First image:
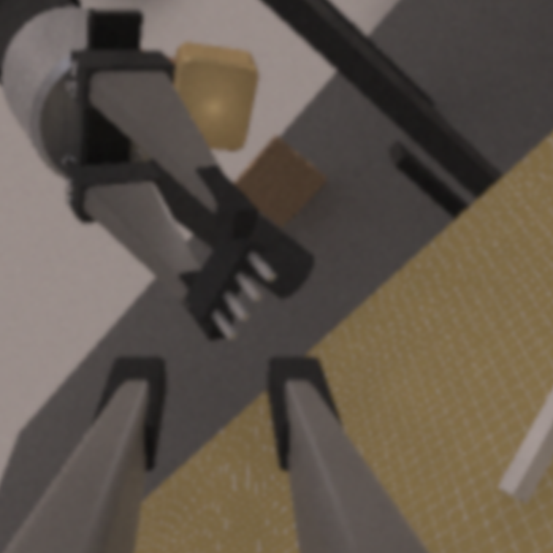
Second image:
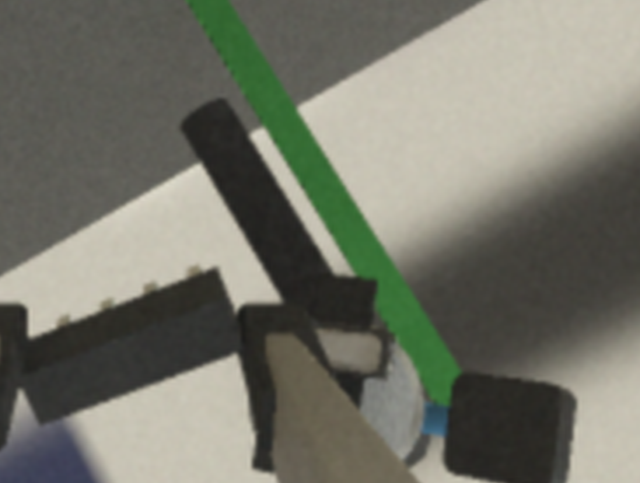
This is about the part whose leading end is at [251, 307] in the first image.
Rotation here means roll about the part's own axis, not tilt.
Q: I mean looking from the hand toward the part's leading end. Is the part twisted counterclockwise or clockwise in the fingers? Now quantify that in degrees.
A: Counterclockwise, 23 deg
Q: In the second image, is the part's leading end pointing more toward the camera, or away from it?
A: Away
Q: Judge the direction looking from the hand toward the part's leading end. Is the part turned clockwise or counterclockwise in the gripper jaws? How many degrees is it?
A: Counterclockwise, 23 deg
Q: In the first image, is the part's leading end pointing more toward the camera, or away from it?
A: Toward
